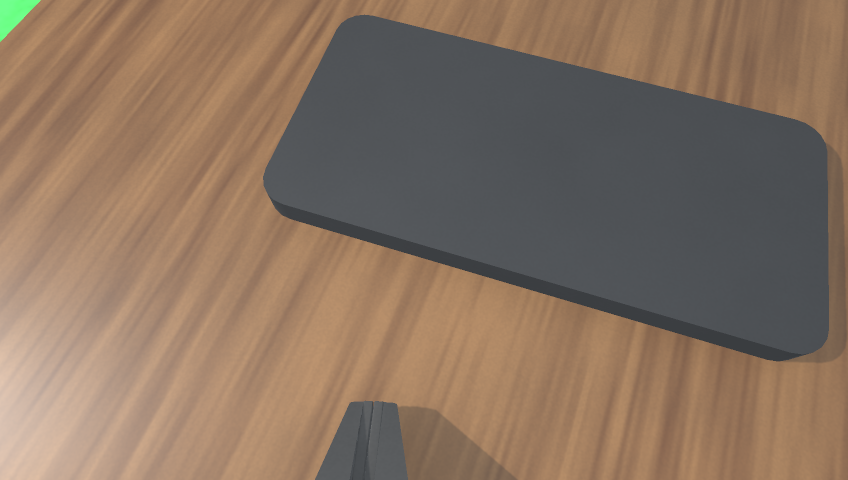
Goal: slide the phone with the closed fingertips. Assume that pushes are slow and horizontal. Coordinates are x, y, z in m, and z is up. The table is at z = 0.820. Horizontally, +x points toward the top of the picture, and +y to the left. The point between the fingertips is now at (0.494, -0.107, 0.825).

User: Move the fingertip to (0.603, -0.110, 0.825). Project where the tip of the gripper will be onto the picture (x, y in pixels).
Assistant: (396, 54)

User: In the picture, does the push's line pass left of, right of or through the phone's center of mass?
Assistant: Left of it

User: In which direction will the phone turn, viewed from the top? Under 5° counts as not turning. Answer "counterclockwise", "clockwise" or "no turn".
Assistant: clockwise
